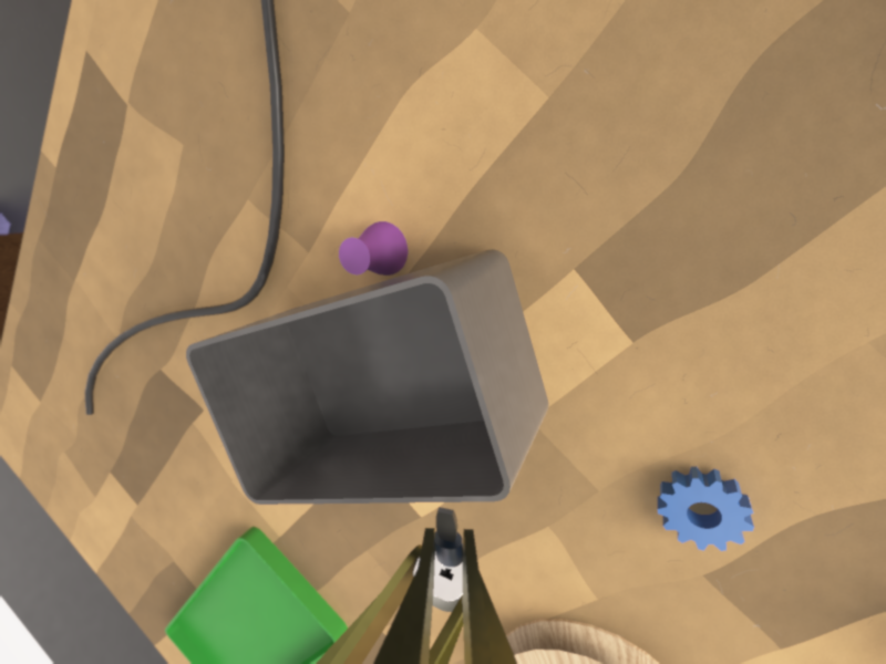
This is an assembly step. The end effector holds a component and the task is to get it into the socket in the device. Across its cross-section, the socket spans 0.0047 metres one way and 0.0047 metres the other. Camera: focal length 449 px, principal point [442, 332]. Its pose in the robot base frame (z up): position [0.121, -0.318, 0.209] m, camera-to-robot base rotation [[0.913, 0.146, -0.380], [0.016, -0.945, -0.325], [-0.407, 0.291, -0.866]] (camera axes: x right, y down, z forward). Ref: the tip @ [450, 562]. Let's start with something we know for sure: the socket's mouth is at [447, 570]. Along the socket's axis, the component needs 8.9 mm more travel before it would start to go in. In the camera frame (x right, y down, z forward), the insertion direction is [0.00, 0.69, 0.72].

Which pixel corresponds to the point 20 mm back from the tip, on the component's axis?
[448, 539]
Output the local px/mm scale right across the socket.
2.8
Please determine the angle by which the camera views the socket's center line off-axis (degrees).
16
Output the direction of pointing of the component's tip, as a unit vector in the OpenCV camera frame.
[0.04, 0.72, 0.69]
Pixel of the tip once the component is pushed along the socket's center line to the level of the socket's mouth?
[449, 570]
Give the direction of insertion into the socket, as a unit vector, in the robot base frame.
[-0.17, -0.89, -0.43]
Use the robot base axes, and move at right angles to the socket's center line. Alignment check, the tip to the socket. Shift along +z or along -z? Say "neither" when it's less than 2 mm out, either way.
neither
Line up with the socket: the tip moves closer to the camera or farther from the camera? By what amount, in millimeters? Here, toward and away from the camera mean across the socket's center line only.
0.2 mm closer
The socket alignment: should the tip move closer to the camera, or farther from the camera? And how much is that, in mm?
0.2 mm closer
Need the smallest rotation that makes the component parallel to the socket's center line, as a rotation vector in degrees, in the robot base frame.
[1, 1, -3]
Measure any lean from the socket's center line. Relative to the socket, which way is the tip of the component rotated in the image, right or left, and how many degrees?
Right, 2 degrees
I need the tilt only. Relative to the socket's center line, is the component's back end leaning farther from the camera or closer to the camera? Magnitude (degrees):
2° farther
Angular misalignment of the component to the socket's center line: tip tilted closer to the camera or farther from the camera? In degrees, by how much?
2° closer
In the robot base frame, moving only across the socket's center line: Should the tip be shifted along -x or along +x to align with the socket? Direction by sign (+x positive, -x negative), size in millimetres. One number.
-0.6
